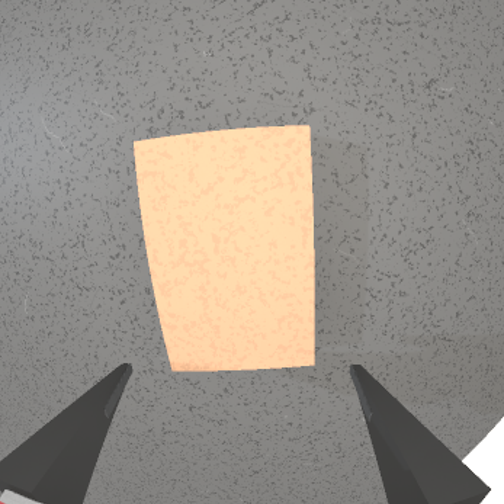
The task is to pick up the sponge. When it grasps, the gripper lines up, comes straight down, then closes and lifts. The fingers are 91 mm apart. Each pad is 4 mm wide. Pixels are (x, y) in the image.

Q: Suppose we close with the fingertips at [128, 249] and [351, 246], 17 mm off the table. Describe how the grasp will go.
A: It's held firmly, and lifts cleanly.
